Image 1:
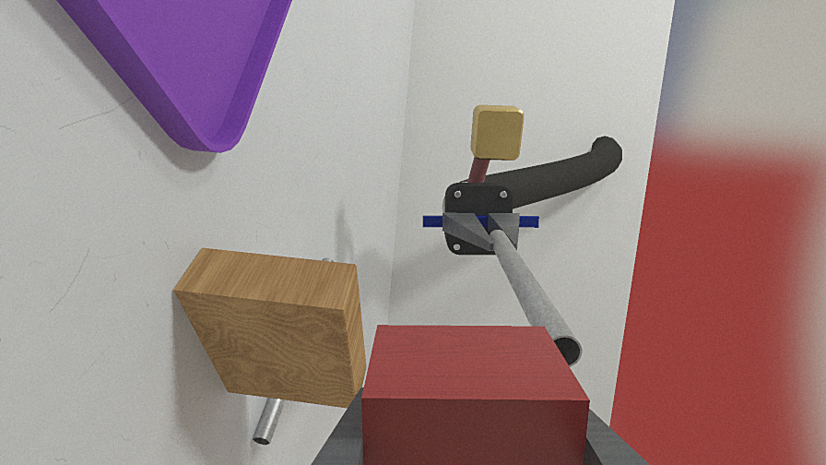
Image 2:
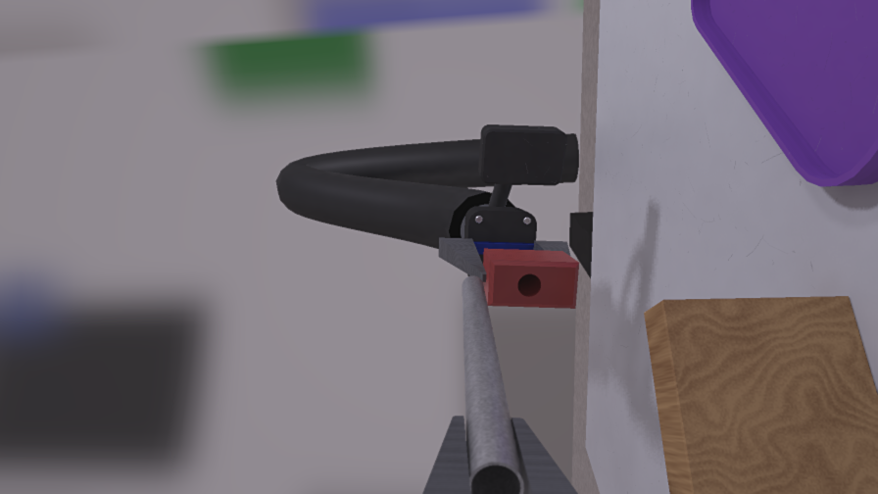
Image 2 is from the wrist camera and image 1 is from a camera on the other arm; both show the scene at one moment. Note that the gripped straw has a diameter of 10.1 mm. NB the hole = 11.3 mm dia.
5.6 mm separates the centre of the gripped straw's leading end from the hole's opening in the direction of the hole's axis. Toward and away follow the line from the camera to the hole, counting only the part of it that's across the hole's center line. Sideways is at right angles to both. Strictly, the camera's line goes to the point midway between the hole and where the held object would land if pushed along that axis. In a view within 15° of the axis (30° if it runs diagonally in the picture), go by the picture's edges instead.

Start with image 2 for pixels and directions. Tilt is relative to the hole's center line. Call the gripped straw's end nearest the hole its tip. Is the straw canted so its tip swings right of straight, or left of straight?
Right

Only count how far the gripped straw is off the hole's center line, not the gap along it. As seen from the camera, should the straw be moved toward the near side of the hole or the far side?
far

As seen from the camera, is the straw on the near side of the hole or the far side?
near
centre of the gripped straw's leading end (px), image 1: (563, 352)
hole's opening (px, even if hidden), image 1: (466, 362)
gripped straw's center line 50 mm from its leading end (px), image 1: (528, 290)
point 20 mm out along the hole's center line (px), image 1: (460, 328)
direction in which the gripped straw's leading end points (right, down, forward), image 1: [-0.05, 0.22, -0.97]
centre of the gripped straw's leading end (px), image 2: (472, 286)
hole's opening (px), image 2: (529, 285)
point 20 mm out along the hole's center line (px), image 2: (537, 296)
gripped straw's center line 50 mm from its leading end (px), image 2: (476, 321)
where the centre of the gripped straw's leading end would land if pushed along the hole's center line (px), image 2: (472, 283)
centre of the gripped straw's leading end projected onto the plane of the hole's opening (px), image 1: (570, 362)

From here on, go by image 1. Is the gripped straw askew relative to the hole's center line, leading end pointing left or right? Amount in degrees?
left, 1 deg

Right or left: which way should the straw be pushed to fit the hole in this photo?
It should be pushed to the left.

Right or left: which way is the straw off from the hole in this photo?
It's off to the right.
